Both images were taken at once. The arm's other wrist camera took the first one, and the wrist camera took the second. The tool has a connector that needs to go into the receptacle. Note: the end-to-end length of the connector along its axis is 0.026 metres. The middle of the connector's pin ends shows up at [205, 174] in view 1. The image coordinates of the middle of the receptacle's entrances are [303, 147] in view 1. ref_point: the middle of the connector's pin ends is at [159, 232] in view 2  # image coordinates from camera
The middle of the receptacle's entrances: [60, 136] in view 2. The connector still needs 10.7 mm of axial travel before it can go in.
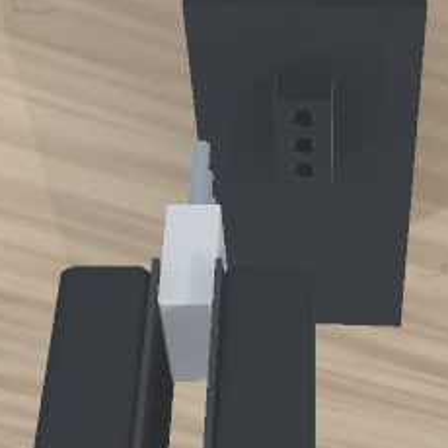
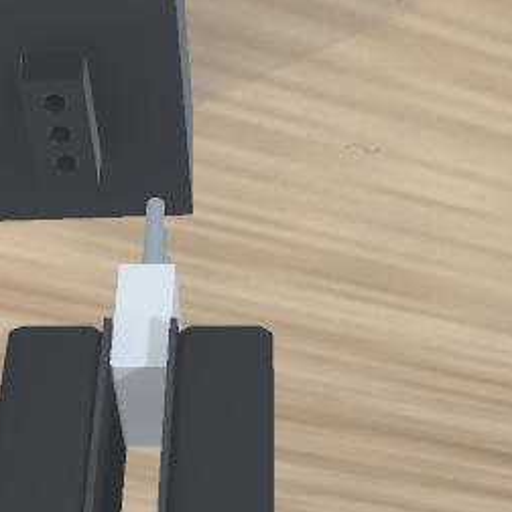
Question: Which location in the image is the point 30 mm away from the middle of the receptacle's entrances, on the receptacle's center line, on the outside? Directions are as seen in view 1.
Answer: [289, 333]
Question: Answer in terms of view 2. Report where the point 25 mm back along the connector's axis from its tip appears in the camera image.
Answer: [146, 404]
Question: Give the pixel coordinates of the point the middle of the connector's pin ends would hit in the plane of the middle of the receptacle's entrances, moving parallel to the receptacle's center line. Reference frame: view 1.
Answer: [213, 112]
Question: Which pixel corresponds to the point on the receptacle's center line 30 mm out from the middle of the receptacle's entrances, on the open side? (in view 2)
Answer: [44, 333]
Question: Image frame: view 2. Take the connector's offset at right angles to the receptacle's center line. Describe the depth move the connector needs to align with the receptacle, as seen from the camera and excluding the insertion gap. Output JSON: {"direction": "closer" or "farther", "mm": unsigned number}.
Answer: {"direction": "closer", "mm": 4.4}
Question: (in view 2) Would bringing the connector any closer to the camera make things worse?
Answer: No
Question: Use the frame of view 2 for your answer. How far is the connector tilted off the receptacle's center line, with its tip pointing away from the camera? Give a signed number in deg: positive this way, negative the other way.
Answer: 0
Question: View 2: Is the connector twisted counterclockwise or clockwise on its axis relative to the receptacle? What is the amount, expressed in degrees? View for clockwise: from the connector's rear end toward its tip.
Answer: 0°
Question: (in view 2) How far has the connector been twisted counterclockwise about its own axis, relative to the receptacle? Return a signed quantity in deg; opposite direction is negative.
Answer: 0
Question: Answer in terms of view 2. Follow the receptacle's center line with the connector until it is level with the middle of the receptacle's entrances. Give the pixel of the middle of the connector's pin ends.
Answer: [160, 168]
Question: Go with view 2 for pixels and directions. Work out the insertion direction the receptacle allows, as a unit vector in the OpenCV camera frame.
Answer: [-0.05, -0.80, 0.60]
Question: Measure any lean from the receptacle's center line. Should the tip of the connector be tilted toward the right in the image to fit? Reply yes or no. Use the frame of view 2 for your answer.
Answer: no
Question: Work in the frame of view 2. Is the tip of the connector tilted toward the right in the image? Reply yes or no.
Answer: yes
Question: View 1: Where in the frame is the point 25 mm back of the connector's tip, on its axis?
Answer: [192, 340]
